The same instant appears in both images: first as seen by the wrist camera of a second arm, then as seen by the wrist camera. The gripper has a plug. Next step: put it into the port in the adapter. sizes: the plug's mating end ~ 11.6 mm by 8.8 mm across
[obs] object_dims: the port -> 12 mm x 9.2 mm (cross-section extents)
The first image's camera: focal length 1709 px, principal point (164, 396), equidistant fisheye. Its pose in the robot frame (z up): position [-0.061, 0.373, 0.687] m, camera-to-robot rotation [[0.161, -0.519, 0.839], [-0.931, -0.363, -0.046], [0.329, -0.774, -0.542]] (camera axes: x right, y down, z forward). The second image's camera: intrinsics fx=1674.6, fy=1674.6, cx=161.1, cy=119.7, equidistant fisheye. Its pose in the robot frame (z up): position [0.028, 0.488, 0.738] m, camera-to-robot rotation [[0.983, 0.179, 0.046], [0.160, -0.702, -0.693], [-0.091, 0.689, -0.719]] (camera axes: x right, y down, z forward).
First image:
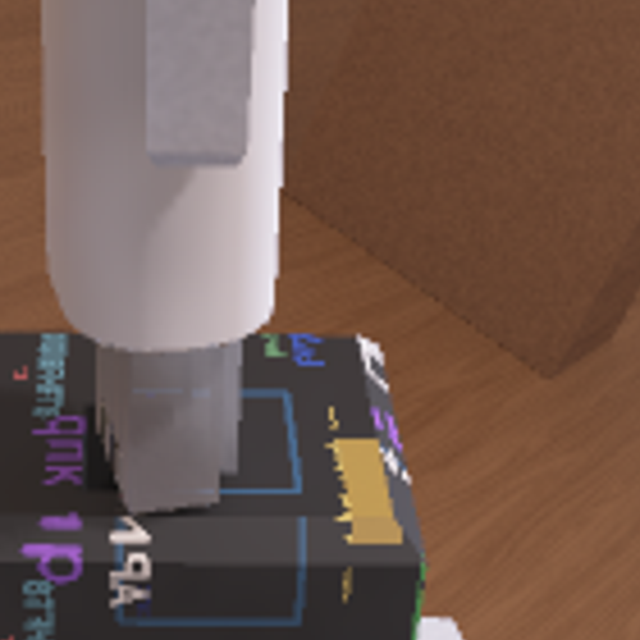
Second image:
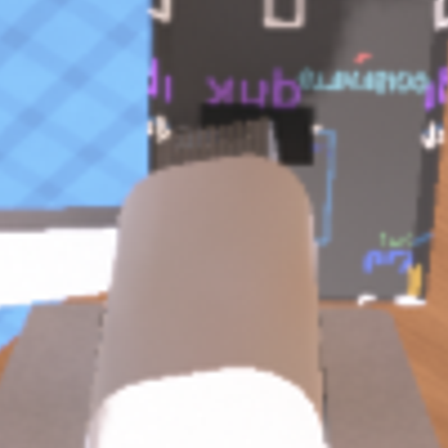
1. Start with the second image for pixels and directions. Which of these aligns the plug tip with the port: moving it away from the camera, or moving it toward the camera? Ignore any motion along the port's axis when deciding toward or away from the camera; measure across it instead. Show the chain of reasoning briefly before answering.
The second image: tip at (220, 154), port at (257, 134)
The first image: tip at (155, 465), port at (128, 446)
Let g be the gap along the axis, d the offset away from the second image's camera, and s the offset to the right in the second image
s ≈ -3.8 mm
In the second image it looks 2.0 mm out along the axis: 0.44 g + 0.9 d + 0.02 s = 2.0
In the first image it looks -1.4 mm out along the axis: 0.83 g + 0.02 d + 0.55 s = -1.4
Solving: g = 0.8 mm, d = 1.9 mm
So: Toward
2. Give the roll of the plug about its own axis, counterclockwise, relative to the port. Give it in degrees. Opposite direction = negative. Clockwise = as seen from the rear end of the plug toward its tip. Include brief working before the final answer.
Across its tip, its midline runs from (166, 164) to (275, 145)
Matched to the port, that would run from (164, 152) to (276, 156)
So it's rolled about 13° counterclockwise
So: +13
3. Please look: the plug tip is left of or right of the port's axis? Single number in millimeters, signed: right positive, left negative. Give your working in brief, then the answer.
Tip at (220, 154), port at (257, 134)
Gap along the axis ≈ 0.8 mm
Pushed straight in, it lands at (220, 151)
Its miss has a component of 36.8 px left
Scale that way ≈ 9.59 px/mm
Offset = 36.8 / 9.59 = 3.8 mm
So: -3.8
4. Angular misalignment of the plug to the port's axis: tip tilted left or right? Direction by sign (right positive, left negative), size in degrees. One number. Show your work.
Tip at (220, 154)
30 mm back along its center line: (212, 306)
If it were straight, that would be at (219, 307)
The difference has a component of 6.3 px left
At about 11.33 px/mm, that's 6.3 / 11.33 = 0.6 mm
Its rear end leans asin(0.6 / 30) = 1° that way, so its tip points right
So: +1
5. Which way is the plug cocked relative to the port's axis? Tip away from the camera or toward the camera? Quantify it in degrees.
0°
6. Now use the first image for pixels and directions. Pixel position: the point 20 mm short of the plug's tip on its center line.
(158, 223)
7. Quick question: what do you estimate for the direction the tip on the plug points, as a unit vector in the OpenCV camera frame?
[-0.01, 0.84, 0.54]
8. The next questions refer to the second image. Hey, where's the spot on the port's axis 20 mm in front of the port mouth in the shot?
(260, 228)
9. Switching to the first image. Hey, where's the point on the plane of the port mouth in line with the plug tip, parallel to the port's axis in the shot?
(155, 474)
